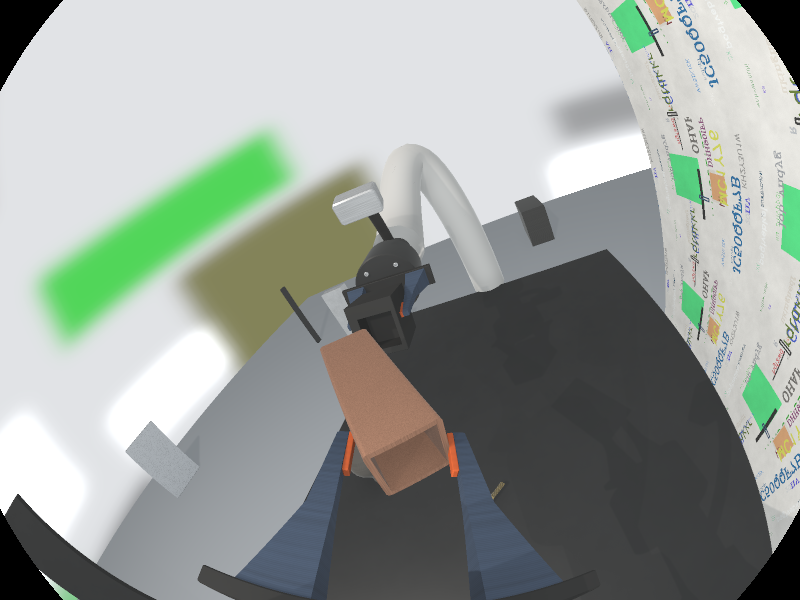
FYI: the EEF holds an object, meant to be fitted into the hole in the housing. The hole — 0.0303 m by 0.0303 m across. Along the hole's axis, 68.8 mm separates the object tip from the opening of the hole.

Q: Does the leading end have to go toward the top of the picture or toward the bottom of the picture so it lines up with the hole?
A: Down
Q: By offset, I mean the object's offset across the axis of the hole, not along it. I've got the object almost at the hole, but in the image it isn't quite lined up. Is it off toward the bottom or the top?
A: top
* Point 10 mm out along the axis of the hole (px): (376, 336)
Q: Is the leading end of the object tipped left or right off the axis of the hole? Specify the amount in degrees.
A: Left, 32.8°
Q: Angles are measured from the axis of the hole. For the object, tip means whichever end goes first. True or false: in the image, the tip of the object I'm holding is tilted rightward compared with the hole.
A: False
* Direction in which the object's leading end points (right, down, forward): [-0.40, -0.27, 0.88]
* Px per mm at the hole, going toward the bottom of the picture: 1.1
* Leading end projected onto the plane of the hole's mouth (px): (378, 321)
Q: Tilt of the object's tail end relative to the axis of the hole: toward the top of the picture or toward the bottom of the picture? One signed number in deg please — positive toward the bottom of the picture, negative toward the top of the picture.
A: 2.2
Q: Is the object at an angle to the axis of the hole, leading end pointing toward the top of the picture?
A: Yes
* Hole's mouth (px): (379, 332)
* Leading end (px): (351, 358)
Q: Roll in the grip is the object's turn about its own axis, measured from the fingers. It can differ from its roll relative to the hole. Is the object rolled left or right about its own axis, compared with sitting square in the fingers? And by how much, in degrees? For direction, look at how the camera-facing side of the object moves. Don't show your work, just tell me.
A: Left, 16.8°
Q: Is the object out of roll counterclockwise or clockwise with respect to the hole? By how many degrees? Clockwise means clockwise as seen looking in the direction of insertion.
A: Clockwise, 1.9°
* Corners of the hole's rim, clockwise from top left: (357, 319), (390, 310), (402, 344), (369, 352)
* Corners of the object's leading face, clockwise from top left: (318, 348), (365, 327), (380, 367), (337, 386)
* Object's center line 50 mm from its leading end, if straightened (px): (316, 405)
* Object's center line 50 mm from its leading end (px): (379, 407)
